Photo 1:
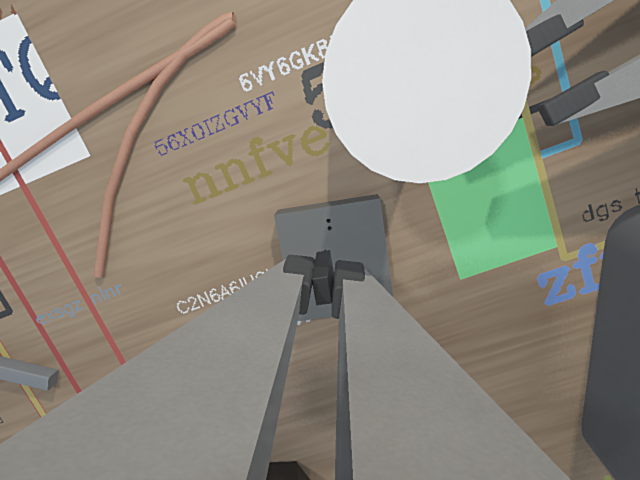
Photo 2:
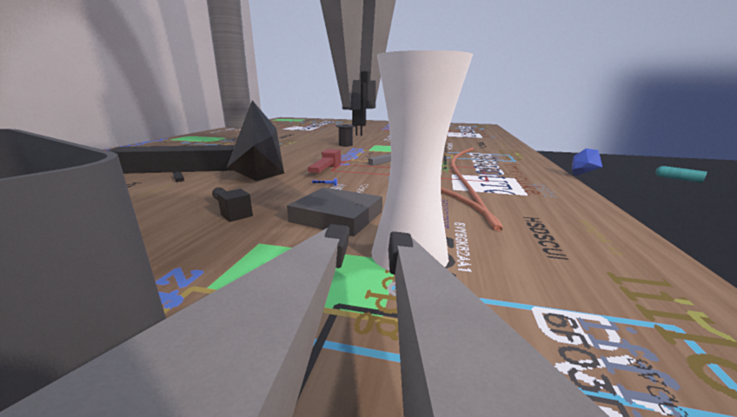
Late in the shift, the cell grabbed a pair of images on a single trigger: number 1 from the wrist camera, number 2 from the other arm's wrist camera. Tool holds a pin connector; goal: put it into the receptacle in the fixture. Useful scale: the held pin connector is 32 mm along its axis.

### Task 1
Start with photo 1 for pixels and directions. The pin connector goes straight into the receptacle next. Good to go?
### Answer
Yes. It's lined up and straight, so guide it straight in.
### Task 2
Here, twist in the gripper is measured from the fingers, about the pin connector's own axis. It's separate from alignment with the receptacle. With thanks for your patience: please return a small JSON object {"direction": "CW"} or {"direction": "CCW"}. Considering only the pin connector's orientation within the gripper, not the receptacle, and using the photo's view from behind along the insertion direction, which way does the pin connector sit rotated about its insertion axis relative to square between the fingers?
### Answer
{"direction": "CCW"}
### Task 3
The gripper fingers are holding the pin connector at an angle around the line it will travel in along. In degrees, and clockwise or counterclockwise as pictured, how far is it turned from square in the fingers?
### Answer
15 degrees, counterclockwise
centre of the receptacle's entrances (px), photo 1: [329, 224]
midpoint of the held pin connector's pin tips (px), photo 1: [326, 256]
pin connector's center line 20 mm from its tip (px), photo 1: [323, 276]
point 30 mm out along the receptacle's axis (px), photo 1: [327, 242]
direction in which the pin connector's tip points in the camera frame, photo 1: [0.05, -0.26, 0.96]
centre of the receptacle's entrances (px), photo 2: [359, 204]
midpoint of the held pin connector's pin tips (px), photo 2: [359, 135]
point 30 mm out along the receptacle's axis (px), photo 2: [359, 163]
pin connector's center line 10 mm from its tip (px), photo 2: [359, 119]
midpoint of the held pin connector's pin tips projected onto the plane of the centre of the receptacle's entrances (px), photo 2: [358, 204]
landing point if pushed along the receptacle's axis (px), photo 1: [329, 224]
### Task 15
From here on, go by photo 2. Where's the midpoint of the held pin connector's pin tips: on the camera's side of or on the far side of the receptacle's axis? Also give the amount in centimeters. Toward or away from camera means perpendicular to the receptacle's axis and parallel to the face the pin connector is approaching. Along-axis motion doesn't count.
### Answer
0.02 cm to the camera's side
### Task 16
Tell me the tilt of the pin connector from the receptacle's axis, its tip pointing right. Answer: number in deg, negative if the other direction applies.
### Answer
0
